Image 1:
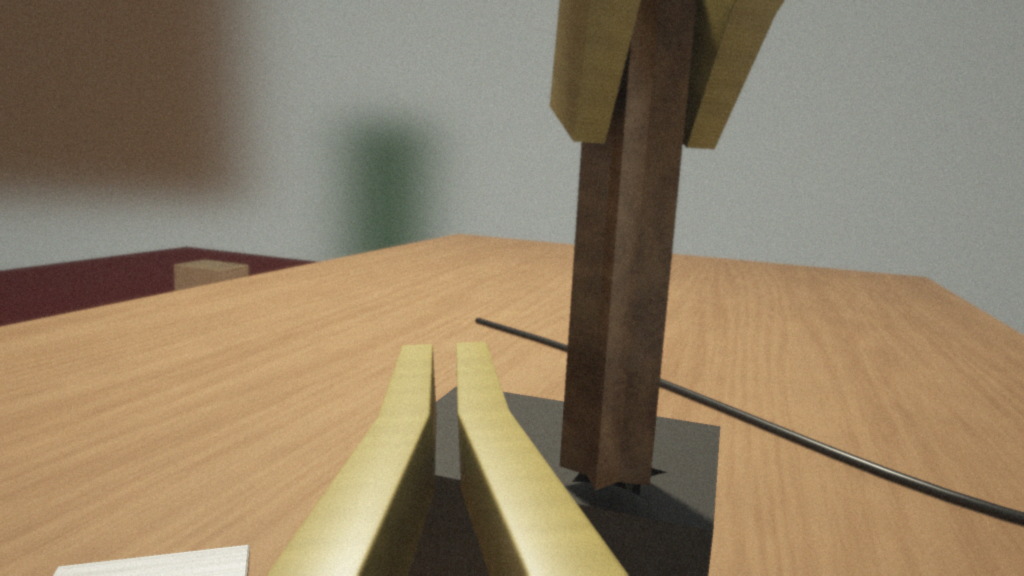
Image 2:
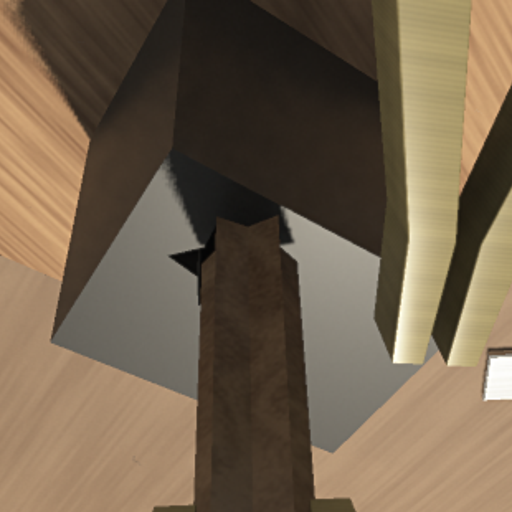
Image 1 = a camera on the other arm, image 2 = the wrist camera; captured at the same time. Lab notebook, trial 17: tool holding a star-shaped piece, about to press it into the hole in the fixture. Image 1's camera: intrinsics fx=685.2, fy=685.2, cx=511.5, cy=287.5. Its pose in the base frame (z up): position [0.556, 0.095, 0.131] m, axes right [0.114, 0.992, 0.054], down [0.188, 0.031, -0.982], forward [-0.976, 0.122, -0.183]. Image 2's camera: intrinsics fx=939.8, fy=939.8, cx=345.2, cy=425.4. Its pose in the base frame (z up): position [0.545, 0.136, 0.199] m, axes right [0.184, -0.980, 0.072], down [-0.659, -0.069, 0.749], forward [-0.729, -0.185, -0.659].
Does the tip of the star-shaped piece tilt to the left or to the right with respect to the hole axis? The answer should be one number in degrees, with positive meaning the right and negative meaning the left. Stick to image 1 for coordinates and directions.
0

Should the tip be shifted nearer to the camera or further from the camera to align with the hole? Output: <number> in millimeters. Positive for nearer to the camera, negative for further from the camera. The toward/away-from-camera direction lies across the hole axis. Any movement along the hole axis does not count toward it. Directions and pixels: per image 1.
-6.7

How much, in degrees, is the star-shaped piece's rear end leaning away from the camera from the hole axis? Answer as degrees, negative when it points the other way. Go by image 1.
-1
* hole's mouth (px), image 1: (613, 469)
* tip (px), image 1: (607, 469)
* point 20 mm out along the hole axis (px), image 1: (622, 359)
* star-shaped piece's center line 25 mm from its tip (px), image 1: (619, 322)
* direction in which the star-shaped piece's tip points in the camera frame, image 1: [-0.05, 0.98, 0.20]
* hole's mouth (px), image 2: (227, 267)
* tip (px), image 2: (249, 250)
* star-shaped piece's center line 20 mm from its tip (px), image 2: (250, 337)
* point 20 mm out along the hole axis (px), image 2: (225, 353)
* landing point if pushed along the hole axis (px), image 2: (249, 238)
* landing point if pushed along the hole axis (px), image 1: (605, 485)
